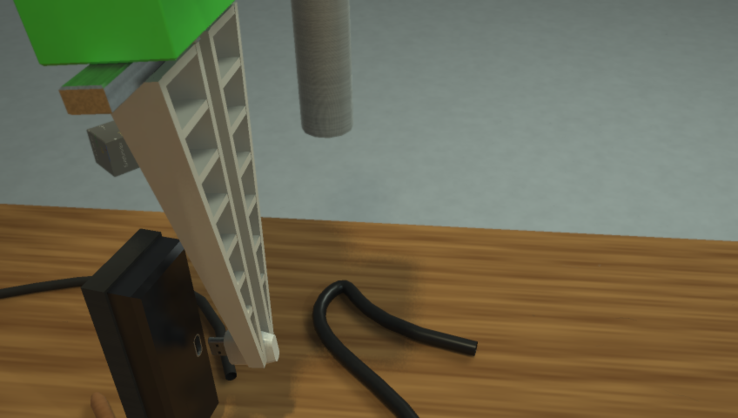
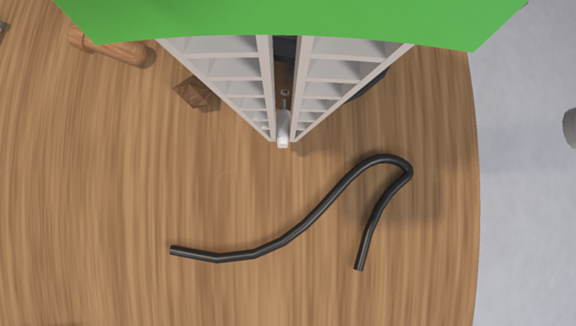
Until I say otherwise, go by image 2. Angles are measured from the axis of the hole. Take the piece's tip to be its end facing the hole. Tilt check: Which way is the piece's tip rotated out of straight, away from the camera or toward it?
The tip is rotated 5° away from the camera.

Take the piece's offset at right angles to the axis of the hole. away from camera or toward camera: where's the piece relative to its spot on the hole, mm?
toward camera, 1 mm

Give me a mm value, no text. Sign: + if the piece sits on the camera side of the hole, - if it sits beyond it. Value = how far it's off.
1

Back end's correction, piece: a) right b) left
b
